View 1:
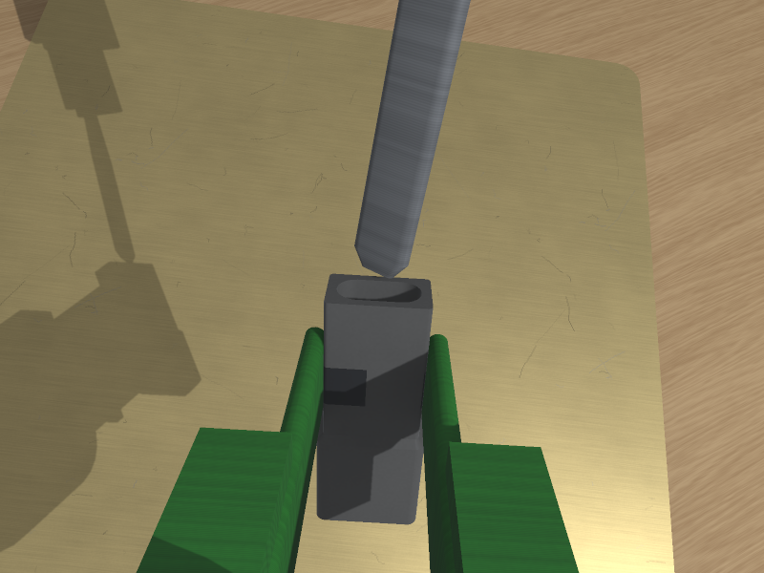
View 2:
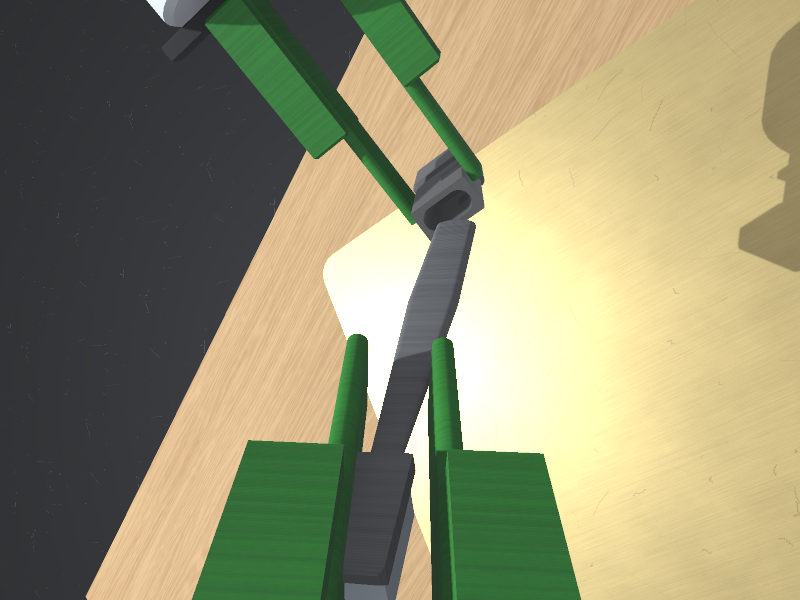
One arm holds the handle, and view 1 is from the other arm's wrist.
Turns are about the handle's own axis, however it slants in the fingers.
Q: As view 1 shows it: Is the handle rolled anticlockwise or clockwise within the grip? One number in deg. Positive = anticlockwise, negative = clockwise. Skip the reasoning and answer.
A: 10
